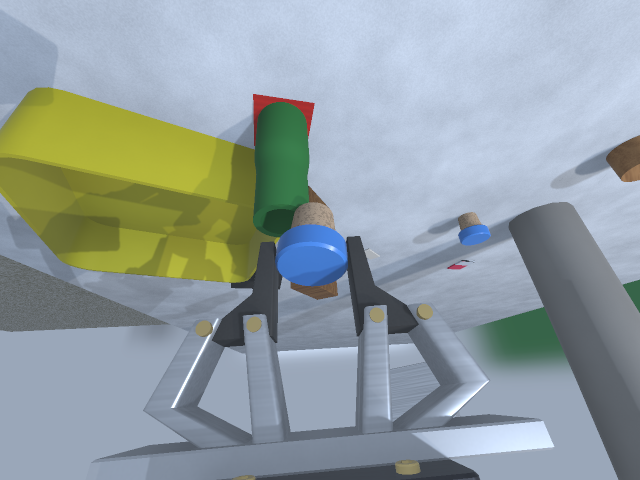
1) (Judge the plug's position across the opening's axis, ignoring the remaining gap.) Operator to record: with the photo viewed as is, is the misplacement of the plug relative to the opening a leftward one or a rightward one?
Rightward
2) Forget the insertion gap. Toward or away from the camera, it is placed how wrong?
Too much toward the camera
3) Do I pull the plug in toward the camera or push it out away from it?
Push it out away from the camera, 7.2 mm.
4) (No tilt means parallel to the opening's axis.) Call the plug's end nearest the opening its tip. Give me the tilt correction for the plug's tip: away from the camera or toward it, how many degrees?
Toward the camera, 10°
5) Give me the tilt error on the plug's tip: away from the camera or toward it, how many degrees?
Away from the camera, 10°
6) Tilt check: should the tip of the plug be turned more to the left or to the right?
left
